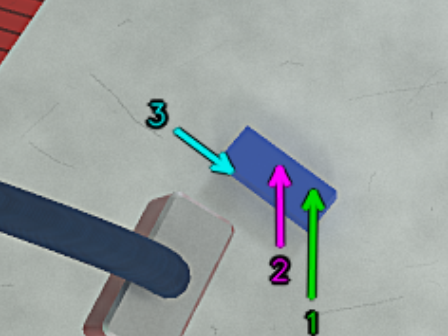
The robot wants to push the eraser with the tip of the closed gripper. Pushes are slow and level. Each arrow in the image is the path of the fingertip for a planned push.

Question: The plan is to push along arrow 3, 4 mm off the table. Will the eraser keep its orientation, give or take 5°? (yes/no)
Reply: no
